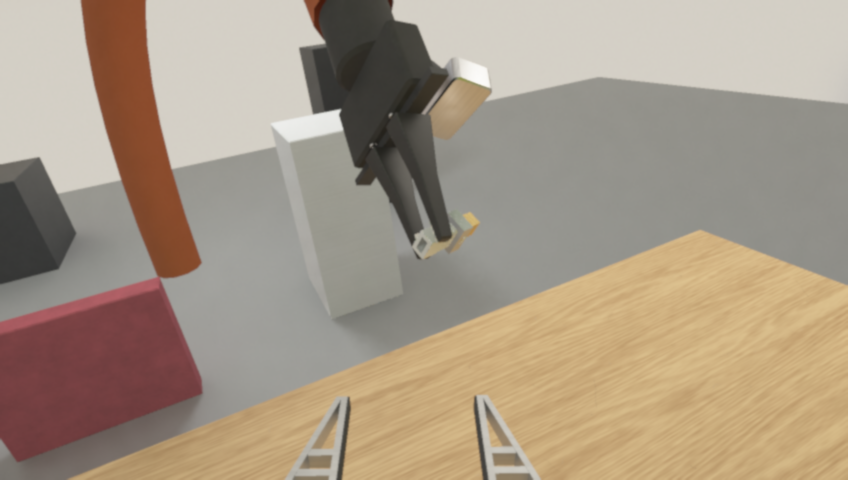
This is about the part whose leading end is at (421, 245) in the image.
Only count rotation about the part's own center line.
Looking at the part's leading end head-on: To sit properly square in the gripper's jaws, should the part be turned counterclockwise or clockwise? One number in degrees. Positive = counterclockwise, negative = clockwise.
-13
